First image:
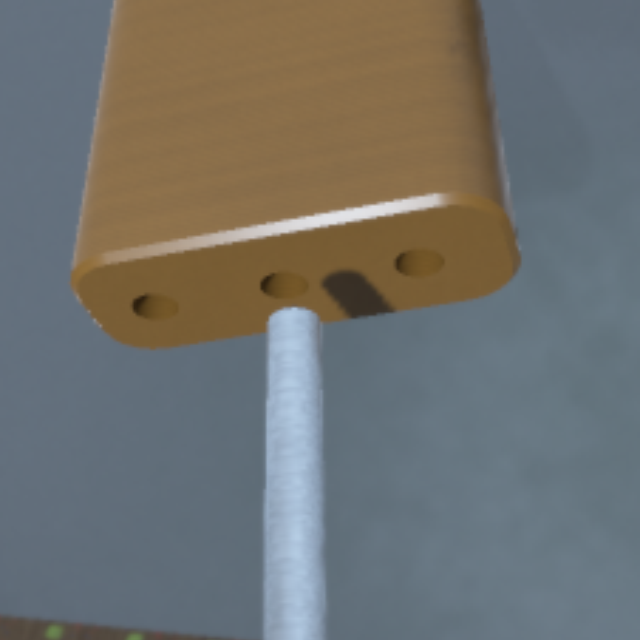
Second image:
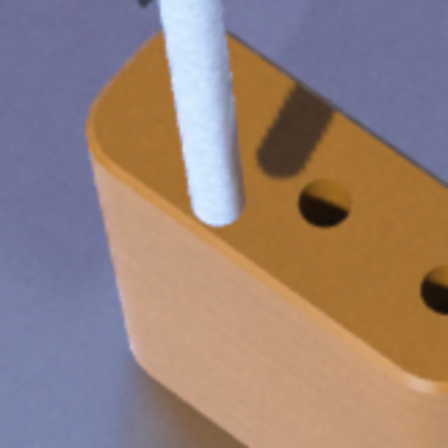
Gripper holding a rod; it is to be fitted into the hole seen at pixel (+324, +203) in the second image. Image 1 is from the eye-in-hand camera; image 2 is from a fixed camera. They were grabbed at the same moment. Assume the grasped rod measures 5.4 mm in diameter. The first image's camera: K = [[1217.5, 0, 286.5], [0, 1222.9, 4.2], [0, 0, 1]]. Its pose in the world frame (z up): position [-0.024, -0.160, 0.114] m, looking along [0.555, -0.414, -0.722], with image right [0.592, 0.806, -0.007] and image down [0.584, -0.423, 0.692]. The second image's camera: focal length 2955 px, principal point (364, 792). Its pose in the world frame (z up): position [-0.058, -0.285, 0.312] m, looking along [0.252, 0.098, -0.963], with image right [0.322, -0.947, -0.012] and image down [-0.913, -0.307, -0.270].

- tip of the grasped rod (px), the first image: (294, 318)
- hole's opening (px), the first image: (284, 285)
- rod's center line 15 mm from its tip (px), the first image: (294, 459)
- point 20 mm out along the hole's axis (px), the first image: (282, 451)
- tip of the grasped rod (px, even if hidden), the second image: (218, 202)
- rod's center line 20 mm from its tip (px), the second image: (204, 102)
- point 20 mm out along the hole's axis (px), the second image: (319, 107)
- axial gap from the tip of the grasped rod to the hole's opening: 11.5 mm
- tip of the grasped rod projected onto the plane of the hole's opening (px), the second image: (225, 254)
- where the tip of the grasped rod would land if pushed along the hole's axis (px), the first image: (294, 225)
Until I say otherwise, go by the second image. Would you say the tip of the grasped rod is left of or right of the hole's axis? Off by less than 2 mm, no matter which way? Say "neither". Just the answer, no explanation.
left
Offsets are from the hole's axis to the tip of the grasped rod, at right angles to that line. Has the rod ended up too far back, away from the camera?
No
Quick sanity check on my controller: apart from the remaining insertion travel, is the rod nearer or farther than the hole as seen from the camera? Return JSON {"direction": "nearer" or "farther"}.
{"direction": "nearer"}
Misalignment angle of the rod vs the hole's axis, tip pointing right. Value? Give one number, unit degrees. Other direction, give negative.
0
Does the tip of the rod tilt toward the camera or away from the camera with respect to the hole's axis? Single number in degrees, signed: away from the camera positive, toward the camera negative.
0
